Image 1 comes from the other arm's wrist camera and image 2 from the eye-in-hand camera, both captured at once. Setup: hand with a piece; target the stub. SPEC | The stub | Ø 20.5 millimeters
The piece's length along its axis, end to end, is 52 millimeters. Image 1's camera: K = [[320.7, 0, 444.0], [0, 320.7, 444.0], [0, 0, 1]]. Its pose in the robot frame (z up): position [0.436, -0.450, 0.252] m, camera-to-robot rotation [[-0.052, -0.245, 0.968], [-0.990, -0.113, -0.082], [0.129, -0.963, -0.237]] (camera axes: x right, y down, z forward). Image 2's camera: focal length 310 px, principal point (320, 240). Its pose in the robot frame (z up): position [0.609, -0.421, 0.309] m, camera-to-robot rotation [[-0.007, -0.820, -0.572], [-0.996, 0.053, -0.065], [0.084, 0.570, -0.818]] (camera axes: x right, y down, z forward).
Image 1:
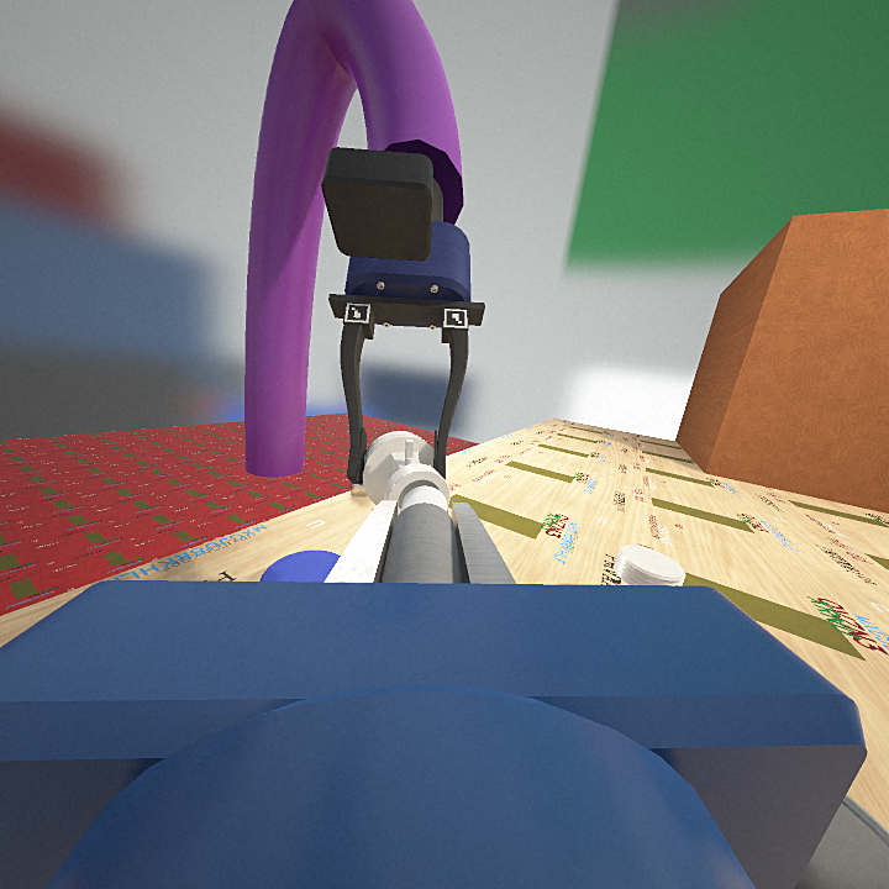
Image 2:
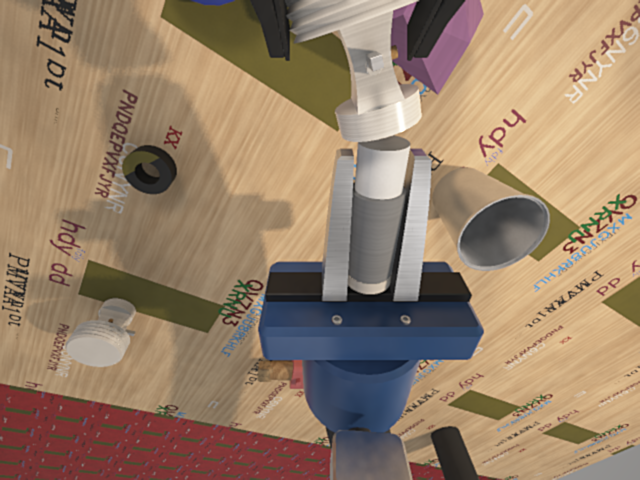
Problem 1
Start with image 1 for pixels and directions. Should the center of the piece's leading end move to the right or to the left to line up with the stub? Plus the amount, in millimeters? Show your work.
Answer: Leading end at (420, 500), stub at (424, 507)
Gap along the axis ≈ 6.5 mm
Pushed straight on, it lands at (419, 506)
Its miss has a component of 5.0 px to the left
Scale that way ≈ 2.21 px/mm
Offset = 5.0 / 2.21 = 2.3 mm
Answer: 2.3 mm right

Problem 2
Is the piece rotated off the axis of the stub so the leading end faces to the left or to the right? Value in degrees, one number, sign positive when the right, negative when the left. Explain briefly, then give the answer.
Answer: Leading end at (420, 500)
50 mm back along its center line: (398, 467)
If it were straight, that would be at (422, 466)
The difference has a component of 23.4 px to the left
At about 1.63 px/mm, that's 23.4 / 1.63 = 14.4 mm
Its back end leans asin(14.4 / 50) = 17° that way, so its leading end points to the right
Answer: 17
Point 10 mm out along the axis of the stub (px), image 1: (425, 497)
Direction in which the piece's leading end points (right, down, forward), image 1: [0.33, 0.25, -0.91]
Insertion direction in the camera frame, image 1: [0.04, 0.26, -0.96]
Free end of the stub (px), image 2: (383, 142)
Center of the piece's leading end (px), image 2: (380, 125)
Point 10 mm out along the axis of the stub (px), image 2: (387, 115)
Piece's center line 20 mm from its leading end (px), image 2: (369, 68)
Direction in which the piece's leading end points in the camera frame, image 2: [0.29, 0.78, 0.55]
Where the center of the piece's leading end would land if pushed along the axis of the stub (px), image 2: (378, 142)
